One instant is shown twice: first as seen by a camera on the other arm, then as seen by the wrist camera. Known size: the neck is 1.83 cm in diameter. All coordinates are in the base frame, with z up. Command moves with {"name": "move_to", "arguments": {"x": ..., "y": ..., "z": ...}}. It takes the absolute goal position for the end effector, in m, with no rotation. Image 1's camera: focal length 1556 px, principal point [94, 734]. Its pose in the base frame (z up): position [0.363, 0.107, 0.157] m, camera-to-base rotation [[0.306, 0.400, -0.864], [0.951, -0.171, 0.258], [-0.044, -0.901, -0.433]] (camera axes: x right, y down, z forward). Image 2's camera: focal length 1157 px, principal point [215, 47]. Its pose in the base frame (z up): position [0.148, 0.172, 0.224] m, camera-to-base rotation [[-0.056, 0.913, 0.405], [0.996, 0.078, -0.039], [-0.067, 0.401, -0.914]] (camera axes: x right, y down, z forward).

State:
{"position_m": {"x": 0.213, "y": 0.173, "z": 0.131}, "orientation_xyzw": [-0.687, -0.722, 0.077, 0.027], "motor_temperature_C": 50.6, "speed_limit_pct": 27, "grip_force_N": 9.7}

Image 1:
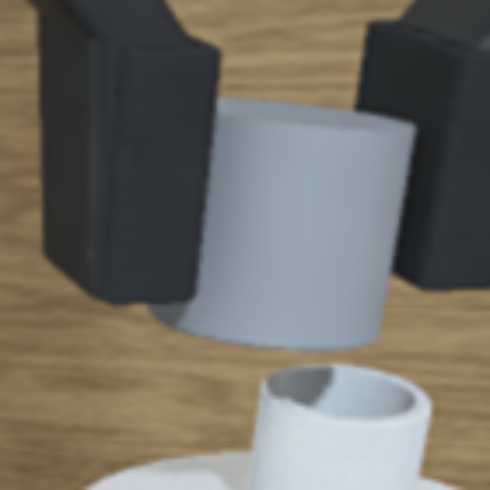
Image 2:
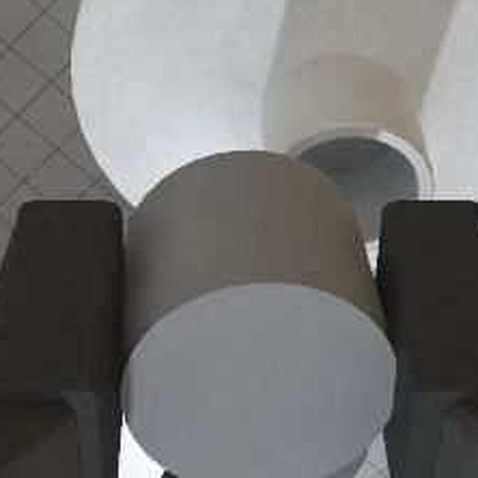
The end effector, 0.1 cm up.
{"name": "move_to", "arguments": {"x": 0.213, "y": 0.173, "z": 0.132}}
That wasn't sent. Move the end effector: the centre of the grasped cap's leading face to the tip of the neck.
{"name": "move_to", "arguments": {"x": 0.211, "y": 0.184, "z": 0.122}}
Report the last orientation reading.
[-0.687, -0.722, 0.077, 0.027]
